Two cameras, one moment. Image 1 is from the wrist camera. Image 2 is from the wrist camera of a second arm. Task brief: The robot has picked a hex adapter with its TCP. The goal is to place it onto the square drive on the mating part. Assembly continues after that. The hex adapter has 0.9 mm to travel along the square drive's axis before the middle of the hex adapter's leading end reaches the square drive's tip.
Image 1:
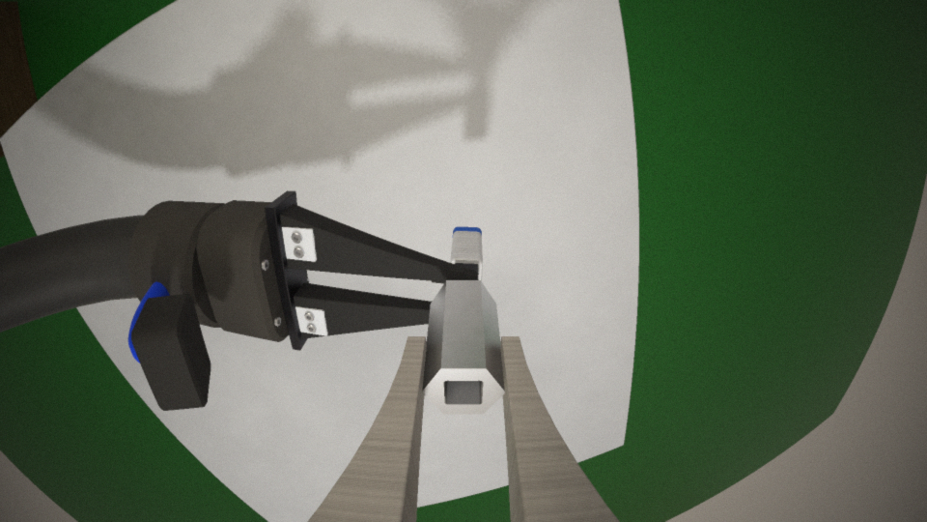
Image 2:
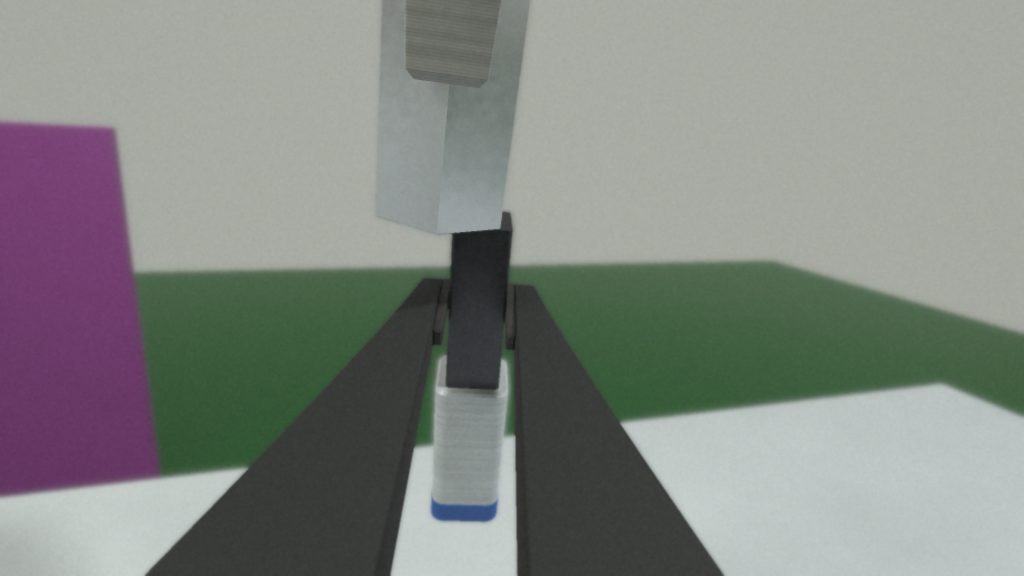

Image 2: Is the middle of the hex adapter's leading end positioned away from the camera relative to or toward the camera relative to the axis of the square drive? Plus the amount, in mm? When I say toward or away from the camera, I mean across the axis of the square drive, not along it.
1 mm toward
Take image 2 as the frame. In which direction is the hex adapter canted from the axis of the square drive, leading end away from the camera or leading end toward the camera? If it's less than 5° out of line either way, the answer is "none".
none
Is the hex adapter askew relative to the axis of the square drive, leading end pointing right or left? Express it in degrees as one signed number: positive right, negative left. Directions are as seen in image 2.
-3.0
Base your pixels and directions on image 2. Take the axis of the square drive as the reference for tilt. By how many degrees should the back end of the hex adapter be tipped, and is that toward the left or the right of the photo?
3.0°, toward the left.
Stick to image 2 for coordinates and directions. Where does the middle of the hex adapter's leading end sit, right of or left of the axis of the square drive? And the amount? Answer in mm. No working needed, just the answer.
9 mm left
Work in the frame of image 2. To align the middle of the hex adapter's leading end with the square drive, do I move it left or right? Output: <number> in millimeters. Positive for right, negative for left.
9
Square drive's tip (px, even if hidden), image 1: (464, 319)
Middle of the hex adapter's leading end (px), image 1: (463, 303)
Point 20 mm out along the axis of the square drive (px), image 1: (463, 348)
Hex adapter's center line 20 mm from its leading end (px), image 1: (463, 334)
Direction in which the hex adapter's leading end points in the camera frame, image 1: [0.00, -0.53, 0.85]
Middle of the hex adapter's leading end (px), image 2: (439, 212)
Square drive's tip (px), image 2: (482, 218)
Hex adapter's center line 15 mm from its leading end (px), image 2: (445, 141)
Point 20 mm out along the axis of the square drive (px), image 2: (489, 123)
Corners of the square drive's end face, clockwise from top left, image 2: (454, 207), (511, 211), (513, 231), (451, 226)
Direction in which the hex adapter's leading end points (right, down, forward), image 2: [-0.14, 0.90, 0.41]
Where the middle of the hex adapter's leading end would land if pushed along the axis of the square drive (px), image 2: (439, 217)
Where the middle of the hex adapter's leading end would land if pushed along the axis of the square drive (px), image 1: (463, 302)
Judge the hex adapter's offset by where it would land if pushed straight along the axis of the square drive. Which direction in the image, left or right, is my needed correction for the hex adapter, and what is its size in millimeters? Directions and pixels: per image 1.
Right, 1 mm
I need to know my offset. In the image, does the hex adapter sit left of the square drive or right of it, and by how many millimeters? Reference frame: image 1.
Left of it, 1 mm
